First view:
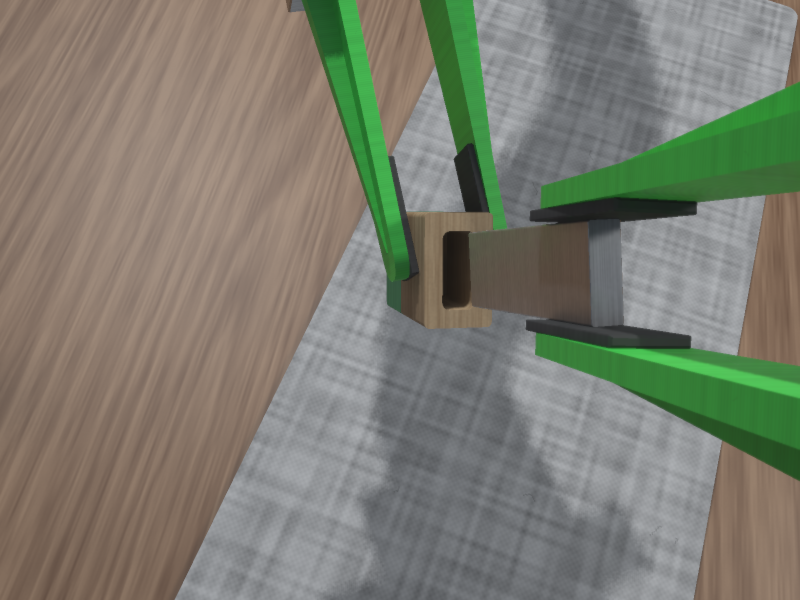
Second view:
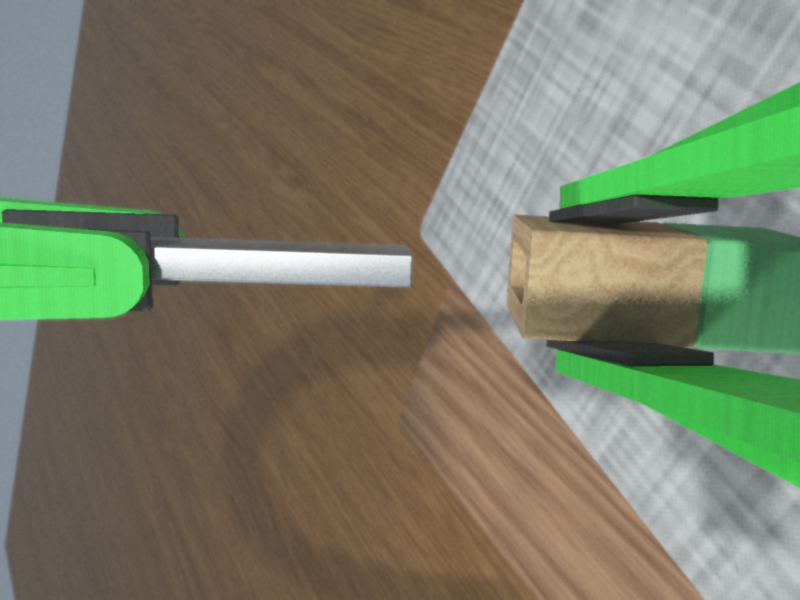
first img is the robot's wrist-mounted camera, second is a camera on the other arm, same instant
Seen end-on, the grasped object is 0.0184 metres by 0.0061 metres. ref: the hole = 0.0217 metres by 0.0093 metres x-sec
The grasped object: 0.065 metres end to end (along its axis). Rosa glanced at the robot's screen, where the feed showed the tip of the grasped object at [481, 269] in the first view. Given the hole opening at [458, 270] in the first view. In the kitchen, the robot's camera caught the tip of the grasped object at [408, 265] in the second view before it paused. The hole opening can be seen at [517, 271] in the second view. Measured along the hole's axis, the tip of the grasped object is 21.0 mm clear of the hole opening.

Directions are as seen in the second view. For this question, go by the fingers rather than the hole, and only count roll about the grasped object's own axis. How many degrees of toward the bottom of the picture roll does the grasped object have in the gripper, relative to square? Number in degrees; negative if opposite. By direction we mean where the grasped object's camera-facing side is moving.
-5
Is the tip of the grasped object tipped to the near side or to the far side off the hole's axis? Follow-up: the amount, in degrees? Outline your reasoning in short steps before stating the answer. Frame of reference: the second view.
If it were straight, the grasped object would be seen about 91° from end-on
It's seen about 87° from end-on
Its tail end leans 91 - 87 = 4° to the near side, so its tip points to the far side
Answer: Far side, 4°
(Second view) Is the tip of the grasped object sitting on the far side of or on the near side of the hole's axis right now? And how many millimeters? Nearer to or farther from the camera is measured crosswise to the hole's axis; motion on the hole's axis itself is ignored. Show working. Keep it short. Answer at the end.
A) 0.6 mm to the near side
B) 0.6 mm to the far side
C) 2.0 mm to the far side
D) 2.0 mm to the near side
The second view: tip at [408, 265], hole at [517, 271]
The first view: tip at [481, 269], hole at [458, 270]
Let g be the gap along the axis, d the offset away from the second view's camera, and s the offset downward in the second view
s ≈ 0.0 mm
In the second view it looks 20.6 mm out along the axis: 0.99 g + 0.12 d = 20.6
In the first view it looks -1.8 mm across the axis (down is positive): 0.92 d - 0.4 s = -1.8
Solving: g = 21.0 mm, d = -2.0 mm
Answer: D
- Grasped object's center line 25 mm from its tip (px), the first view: [518, 270]
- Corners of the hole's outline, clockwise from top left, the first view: [442, 231], [475, 230], [474, 309], [442, 310]
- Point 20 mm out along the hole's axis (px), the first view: [481, 276]
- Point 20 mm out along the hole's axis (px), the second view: [413, 265]
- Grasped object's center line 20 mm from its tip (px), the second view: [303, 262]
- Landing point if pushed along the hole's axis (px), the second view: [519, 271]
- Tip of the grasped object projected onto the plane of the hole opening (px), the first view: [457, 263]
